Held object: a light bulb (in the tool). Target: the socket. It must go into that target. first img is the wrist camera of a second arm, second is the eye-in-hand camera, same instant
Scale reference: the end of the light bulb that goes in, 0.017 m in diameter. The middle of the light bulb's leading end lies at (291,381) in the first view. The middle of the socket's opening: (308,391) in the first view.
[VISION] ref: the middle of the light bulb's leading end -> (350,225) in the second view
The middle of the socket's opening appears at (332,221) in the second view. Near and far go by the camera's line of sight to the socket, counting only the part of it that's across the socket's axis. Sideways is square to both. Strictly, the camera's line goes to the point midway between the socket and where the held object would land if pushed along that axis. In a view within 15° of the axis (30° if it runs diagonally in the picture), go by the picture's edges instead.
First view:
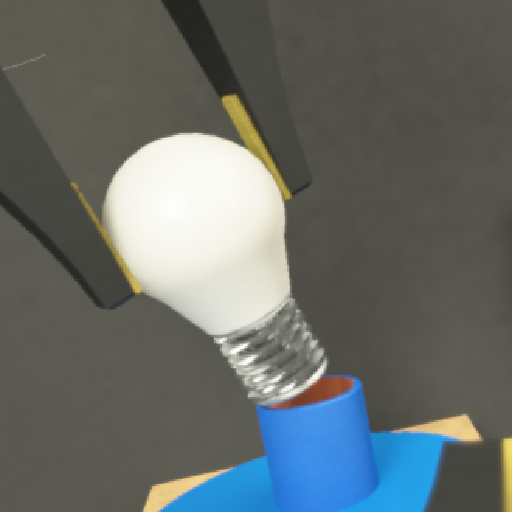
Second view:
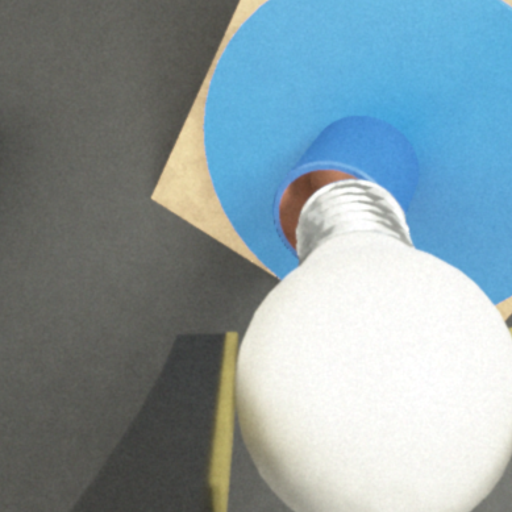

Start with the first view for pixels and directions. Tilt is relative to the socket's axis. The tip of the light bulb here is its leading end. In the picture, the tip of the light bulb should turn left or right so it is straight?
left
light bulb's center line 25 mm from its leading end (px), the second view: (366,323)
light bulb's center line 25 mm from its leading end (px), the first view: (227,273)
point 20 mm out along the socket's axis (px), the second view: (292,287)
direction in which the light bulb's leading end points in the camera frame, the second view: [-0.03, -0.43, 0.90]
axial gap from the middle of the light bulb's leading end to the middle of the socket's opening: 0.38 cm
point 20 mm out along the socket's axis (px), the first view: (289,294)
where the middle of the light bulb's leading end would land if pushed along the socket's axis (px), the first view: (295,399)

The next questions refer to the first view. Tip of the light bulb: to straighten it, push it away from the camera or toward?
Toward

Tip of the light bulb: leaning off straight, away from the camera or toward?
Away
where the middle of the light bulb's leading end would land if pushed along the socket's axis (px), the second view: (356,214)

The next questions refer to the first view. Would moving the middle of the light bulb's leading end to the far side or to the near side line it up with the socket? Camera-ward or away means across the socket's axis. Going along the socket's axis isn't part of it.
far side

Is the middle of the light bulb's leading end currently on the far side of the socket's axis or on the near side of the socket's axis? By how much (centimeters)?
0.34 cm to the near side

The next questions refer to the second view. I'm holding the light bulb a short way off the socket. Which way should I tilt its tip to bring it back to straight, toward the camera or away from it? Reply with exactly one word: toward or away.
toward

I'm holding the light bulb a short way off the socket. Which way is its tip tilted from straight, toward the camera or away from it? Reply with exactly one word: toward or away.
away

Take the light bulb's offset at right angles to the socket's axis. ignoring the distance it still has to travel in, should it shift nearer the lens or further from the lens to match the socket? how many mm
further from the lens, 3.4 mm

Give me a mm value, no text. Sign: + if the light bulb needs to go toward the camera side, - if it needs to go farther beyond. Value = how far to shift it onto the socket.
-3.4
